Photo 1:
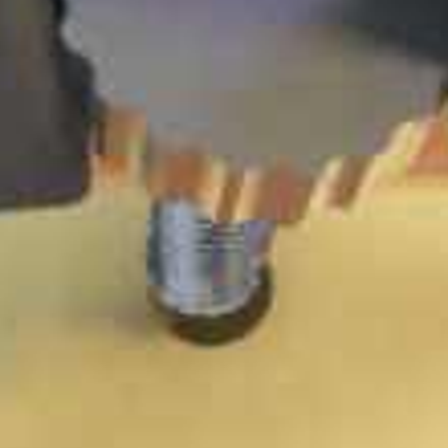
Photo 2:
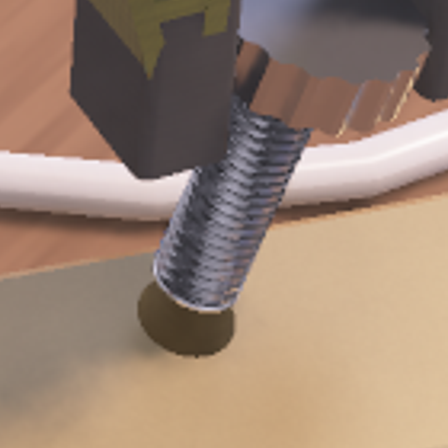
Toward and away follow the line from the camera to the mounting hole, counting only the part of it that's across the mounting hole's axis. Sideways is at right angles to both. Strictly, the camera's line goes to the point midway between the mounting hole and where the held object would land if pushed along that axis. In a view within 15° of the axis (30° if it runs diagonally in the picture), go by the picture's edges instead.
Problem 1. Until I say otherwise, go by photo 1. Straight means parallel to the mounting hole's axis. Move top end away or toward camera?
toward
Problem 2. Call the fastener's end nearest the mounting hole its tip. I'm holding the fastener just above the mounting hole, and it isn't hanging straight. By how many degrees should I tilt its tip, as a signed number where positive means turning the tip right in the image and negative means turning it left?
12°
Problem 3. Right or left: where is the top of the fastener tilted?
right
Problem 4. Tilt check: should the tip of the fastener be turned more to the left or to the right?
right
